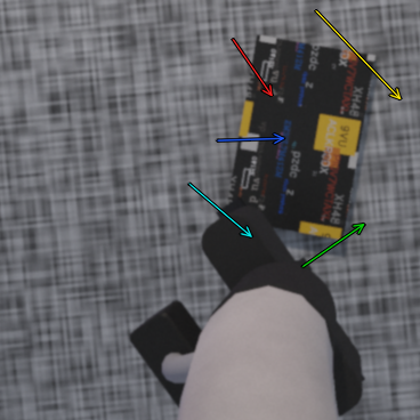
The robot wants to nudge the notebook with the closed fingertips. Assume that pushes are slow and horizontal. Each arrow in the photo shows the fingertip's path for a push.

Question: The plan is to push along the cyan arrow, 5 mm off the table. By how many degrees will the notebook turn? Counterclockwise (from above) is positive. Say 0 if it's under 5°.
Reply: 15
